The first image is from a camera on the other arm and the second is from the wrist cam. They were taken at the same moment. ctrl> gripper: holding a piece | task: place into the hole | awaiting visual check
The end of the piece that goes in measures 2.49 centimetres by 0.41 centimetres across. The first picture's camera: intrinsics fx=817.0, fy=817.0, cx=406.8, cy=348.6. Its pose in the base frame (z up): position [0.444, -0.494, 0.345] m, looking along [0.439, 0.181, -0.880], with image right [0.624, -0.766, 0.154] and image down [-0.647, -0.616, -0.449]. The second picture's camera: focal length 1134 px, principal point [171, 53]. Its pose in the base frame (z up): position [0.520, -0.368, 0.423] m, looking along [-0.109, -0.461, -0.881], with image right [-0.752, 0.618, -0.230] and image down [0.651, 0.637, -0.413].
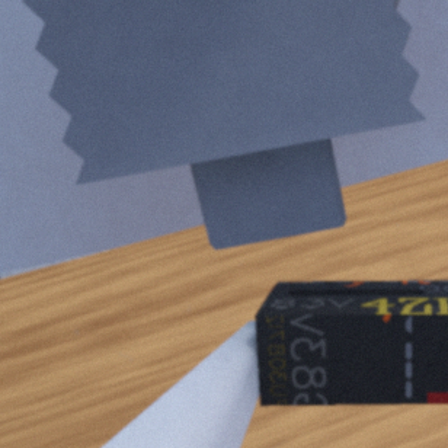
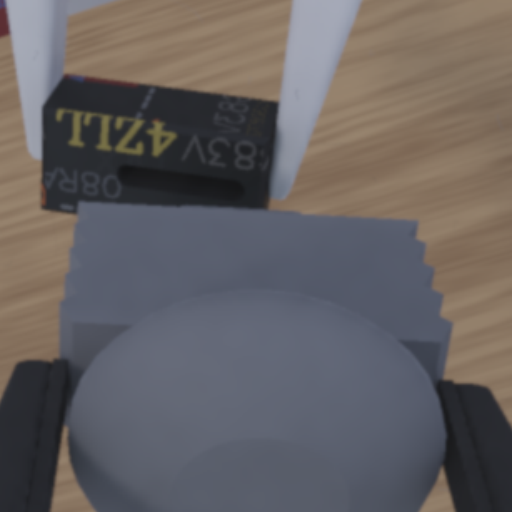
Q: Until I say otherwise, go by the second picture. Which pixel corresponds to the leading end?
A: [240, 217]
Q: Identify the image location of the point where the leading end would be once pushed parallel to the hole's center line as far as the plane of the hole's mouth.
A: [247, 190]
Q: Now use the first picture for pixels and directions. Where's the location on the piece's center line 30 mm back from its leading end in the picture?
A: [240, 62]
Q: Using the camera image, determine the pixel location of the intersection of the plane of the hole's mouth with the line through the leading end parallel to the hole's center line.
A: [282, 293]
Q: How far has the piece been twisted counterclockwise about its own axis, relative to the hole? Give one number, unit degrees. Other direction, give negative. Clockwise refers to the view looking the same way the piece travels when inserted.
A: 0.0
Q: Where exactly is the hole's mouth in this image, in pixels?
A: [356, 292]
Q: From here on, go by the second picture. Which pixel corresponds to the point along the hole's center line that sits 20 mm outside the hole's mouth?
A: [159, 237]
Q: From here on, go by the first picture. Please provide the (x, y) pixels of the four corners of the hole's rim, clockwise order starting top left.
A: [288, 290], [424, 289], [426, 294], [285, 295]
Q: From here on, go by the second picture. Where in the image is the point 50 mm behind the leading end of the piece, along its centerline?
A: [252, 400]
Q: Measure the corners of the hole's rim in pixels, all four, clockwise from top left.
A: [117, 163], [244, 181], [242, 203], [116, 184]
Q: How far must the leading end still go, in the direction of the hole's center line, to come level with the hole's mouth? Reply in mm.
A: 10 mm
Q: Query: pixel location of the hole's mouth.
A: [179, 183]
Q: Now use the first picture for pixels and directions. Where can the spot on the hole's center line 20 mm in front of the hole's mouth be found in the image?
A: [354, 181]
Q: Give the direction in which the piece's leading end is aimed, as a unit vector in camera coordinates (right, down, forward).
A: [0.18, 0.94, 0.28]
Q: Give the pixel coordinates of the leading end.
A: [279, 237]
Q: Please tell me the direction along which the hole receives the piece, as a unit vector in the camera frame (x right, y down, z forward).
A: [0.00, 0.96, 0.29]
